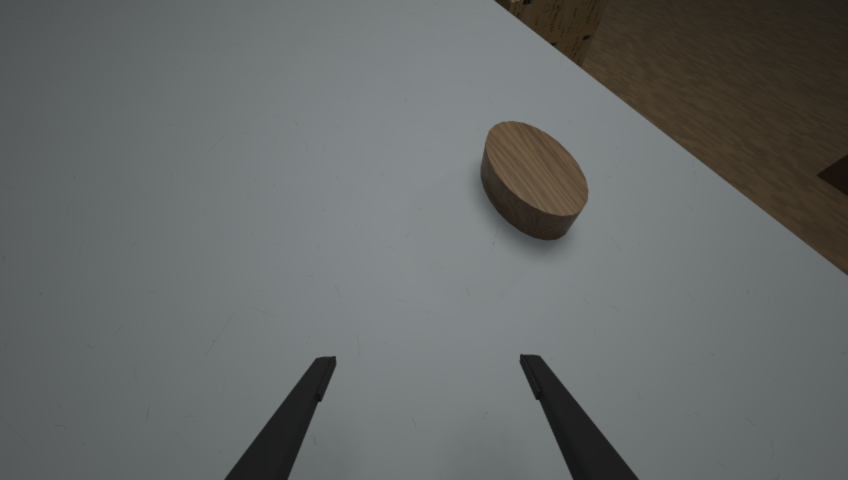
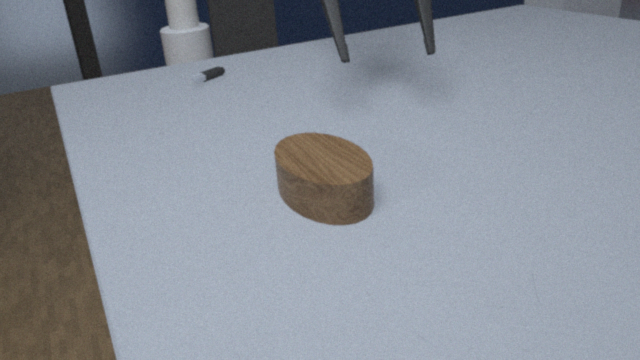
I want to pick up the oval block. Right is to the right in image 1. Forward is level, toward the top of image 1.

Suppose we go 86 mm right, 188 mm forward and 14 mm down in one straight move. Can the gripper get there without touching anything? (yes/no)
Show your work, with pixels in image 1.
Path of the gripper's tip: (427, 359) to (533, 112)
Height above the table: 63 mm to 50 mm
Nothing is in the way.
Answer: yes
